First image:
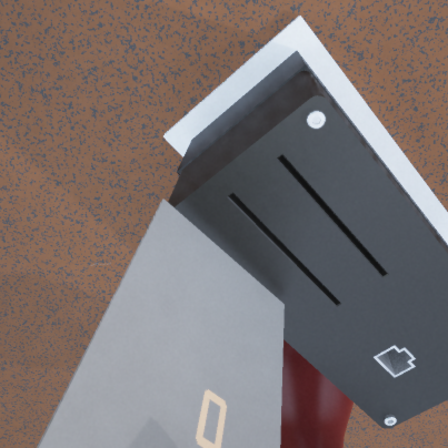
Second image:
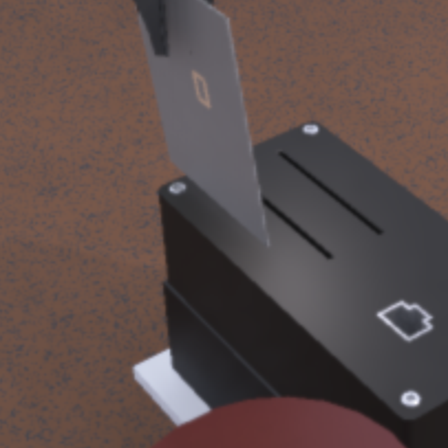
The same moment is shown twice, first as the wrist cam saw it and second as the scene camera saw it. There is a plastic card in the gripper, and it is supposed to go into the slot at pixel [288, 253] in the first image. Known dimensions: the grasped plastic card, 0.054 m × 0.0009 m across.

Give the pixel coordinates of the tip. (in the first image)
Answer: (227, 255)
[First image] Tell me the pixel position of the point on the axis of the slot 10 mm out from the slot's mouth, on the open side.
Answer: (290, 273)
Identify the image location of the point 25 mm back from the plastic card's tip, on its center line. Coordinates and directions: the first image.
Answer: (214, 320)
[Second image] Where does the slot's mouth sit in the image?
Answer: (279, 213)
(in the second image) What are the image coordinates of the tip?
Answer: (218, 202)
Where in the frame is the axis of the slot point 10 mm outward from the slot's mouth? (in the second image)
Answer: (277, 187)
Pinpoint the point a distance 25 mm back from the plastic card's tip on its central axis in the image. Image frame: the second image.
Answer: (206, 142)
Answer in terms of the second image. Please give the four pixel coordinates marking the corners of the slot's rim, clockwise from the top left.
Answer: (229, 174), (234, 172), (332, 255), (327, 257)
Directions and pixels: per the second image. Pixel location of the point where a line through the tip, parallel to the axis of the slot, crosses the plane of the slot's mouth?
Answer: (218, 209)
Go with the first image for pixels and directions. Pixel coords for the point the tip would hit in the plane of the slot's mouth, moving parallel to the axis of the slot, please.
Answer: (228, 250)
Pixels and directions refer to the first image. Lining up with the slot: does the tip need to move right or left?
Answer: Right
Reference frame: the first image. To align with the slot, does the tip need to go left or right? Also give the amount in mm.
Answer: 19.1 mm right
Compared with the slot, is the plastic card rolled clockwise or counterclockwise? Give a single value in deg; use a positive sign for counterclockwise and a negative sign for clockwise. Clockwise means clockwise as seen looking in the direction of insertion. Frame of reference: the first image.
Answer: 1
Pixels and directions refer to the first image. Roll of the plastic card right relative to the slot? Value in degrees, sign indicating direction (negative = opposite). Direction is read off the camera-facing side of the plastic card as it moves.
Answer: -1
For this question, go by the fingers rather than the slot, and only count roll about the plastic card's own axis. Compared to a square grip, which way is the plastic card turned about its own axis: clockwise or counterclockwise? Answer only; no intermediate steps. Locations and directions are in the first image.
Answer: Counterclockwise
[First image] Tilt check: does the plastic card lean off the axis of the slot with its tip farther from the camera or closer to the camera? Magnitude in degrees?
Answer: 6° closer
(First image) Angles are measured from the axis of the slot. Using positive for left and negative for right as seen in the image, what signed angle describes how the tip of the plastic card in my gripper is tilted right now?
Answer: -4°
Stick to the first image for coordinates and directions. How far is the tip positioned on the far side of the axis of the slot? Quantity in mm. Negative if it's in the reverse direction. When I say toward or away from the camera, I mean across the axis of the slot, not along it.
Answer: -1.1
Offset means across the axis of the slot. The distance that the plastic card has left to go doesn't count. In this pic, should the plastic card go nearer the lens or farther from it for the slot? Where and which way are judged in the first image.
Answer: Farther
